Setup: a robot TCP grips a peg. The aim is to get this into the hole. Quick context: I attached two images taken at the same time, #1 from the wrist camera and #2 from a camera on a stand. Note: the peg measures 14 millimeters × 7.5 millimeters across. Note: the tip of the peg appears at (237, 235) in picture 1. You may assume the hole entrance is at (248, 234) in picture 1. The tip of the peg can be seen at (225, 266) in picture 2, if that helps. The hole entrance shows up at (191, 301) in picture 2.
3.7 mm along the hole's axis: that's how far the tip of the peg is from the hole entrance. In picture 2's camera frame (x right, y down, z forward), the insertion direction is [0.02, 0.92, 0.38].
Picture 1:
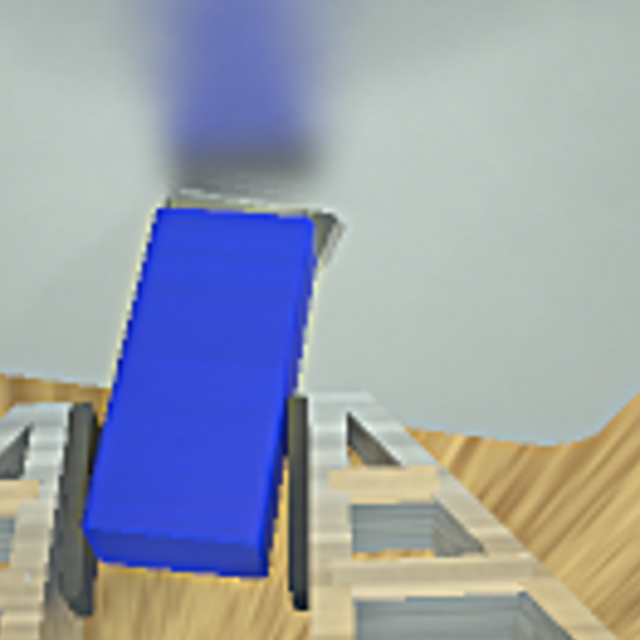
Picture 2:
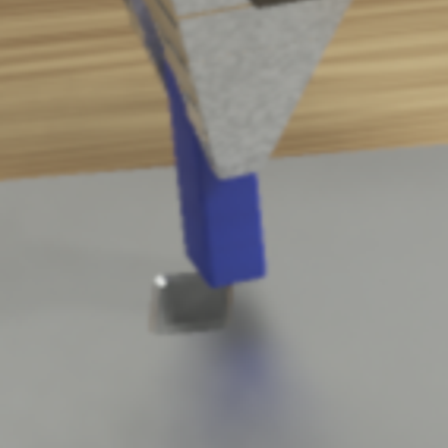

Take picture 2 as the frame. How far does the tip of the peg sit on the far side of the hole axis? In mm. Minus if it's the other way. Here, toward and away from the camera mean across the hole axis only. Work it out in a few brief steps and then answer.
Picture 2: tip at (225, 266), hole at (191, 301)
Picture 1: tip at (237, 235), hole at (248, 234)
Let g be the gap along the axis, d the offset away from picture 2's camera, and s the offset to the right in picture 2
s ≈ 4.7 mm
In picture 2 it looks 3.9 mm out along the axis: 0.89 g + 0.46 d = 3.9
In picture 1 it looks -1.0 mm across the axis (right is positive): -1.0 d + 0.08 s = -1.0
Solving: g = 3.7 mm, d = 1.4 mm
Answer: 1.4
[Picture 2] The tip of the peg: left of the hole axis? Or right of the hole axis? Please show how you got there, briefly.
Tip at (225, 266), hole at (191, 301)
Gap along the axis ≈ 3.7 mm
Pushed straight in, it lands at (228, 292)
Its miss has a component of 37.8 px right
Scale that way ≈ 8.06 px/mm
Offset = 37.8 / 8.06 = 4.7 mm
Answer: right
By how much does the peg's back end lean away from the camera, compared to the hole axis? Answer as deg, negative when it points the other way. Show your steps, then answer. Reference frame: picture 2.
If it were straight, the peg would be seen about 64° from end-on
It's seen about 70° from end-on
Its back end leans 70 - 64 = 6° away from the camera, so its tip points towards the camera
Answer: 6
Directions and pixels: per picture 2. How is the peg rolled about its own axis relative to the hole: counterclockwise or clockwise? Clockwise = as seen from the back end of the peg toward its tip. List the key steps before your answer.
Across its tip, its midline runs from (196, 271) to (254, 260)
Matched to the hole, that would run from (195, 269) to (255, 263)
So it's rolled about 16° counterclockwise
Answer: counterclockwise
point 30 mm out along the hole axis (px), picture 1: (230, 530)
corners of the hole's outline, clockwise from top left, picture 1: (174, 193), (339, 220), (316, 271), (161, 247)
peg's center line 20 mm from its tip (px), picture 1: (198, 431)
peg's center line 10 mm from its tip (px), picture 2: (218, 192)
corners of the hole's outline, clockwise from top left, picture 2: (159, 277), (228, 271), (225, 326), (153, 333)
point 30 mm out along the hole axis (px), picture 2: (166, 85)
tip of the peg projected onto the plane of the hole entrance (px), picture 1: (240, 202)
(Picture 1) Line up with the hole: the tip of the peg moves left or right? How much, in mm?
1.0 mm right
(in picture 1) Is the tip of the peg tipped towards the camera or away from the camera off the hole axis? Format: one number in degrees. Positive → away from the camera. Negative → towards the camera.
1
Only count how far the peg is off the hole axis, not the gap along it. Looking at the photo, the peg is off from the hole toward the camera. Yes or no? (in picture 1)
Yes
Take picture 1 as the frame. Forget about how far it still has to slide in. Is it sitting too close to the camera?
Yes
